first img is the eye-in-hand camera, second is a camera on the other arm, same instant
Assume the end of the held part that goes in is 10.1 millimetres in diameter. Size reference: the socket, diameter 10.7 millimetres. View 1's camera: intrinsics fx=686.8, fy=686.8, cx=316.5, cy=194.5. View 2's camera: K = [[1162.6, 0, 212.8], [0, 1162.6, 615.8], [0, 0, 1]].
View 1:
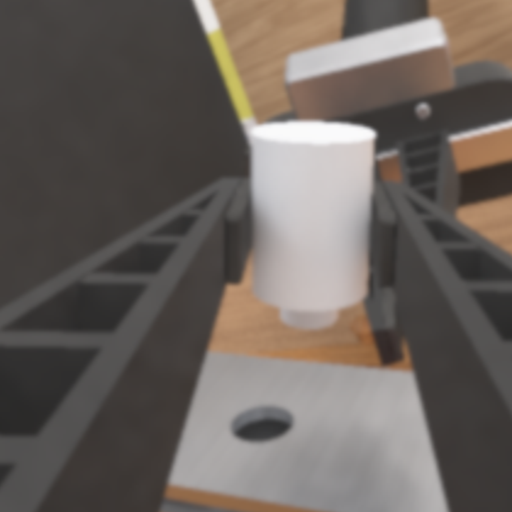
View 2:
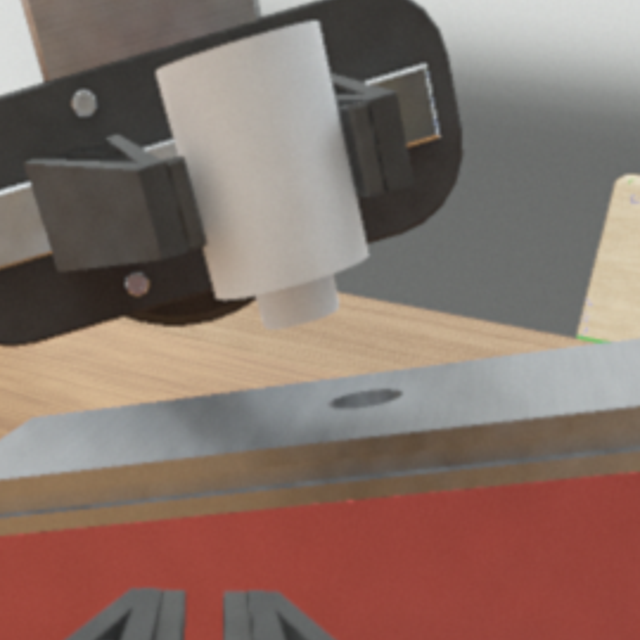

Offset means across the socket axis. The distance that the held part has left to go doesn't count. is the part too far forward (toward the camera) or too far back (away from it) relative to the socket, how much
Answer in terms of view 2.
too far forward, 11 mm

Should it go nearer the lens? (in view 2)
No

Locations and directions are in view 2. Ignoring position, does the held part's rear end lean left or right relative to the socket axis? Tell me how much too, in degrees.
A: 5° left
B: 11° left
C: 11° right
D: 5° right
A

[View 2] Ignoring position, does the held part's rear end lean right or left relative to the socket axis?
Left

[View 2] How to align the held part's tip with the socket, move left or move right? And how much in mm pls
Right, 7 mm

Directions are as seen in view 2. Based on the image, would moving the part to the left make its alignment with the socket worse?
Yes
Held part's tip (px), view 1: (308, 317)
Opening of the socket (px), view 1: (262, 423)
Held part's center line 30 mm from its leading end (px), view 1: (312, 147)
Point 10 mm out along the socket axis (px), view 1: (256, 368)
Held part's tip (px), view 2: (301, 317)
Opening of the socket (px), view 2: (364, 398)
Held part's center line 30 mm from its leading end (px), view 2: (241, 69)
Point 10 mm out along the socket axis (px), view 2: (355, 327)
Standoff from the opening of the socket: 14 mm
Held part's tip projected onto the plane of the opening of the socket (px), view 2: (317, 424)
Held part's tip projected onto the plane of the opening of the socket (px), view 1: (314, 389)

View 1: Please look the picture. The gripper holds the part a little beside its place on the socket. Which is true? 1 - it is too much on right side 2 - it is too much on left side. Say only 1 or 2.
1

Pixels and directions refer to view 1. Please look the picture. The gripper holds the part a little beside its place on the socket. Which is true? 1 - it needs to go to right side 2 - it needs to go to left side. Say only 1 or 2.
2
